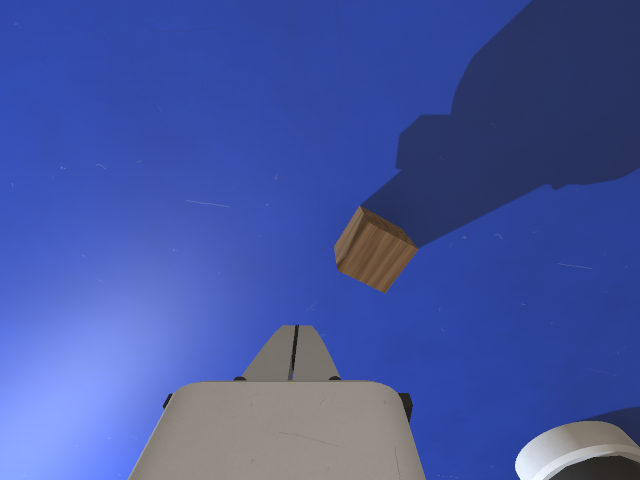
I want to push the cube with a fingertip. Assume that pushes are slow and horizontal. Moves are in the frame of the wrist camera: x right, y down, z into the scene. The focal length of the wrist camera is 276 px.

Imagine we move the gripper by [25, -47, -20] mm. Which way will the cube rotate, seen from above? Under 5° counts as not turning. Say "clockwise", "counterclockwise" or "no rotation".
clockwise
